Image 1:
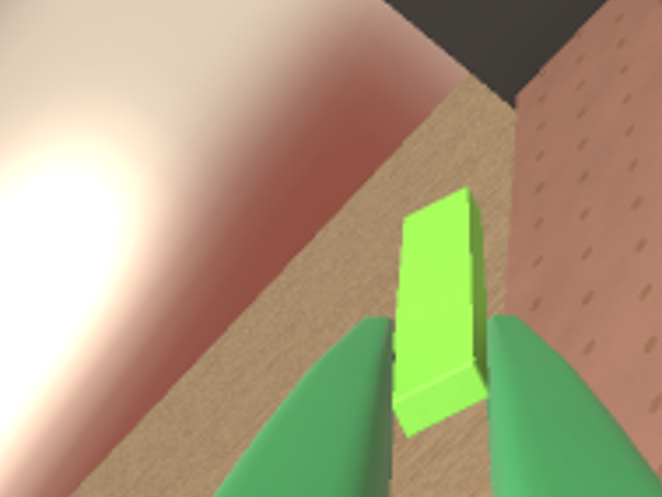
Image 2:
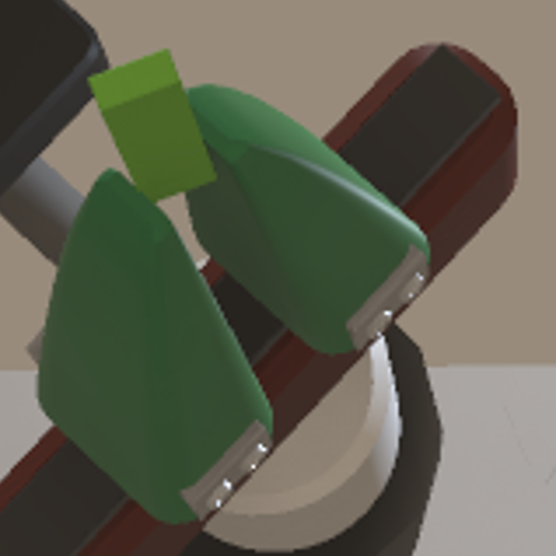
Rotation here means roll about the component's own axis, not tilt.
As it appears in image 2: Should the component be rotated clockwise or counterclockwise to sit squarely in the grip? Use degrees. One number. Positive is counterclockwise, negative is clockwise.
27
